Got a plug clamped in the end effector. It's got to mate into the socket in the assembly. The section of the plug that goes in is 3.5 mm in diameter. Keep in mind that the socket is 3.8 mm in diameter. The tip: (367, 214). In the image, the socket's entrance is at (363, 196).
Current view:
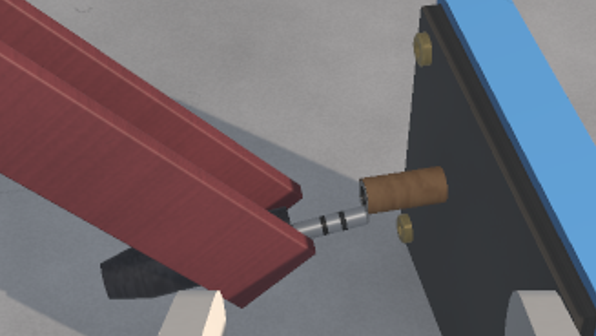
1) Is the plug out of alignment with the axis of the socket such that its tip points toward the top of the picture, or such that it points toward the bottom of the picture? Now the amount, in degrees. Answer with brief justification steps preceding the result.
Tip at (367, 214)
30 mm back along its center line: (205, 255)
If it were straight, that would be at (202, 240)
The difference has a component of 15.3 px toward the bottom of the picture
At about 5.67 px/mm, that's 15.3 / 5.67 = 2.7 mm
Its back end leans asin(2.7 / 30) = 5° that way, so its tip points toward the top of the picture
Answer: 5° up
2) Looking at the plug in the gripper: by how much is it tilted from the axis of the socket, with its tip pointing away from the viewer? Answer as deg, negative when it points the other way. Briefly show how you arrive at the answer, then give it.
If it were straight, the plug would be seen about 77° from end-on
It's seen about 84° from end-on
Its back end leans 84 - 77 = 7° away from the viewer, so its tip points toward the viewer
Answer: -7
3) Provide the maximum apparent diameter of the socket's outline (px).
21
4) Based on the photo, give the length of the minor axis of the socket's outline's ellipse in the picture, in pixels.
5
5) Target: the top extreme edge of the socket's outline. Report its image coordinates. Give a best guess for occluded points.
(361, 186)
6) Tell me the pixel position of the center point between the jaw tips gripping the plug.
(274, 248)
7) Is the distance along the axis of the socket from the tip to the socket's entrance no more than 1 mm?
yes
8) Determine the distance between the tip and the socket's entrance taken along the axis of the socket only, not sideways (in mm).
0.3
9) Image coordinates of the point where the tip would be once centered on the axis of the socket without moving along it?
(361, 196)
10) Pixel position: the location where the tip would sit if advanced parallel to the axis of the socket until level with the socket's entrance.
(369, 214)
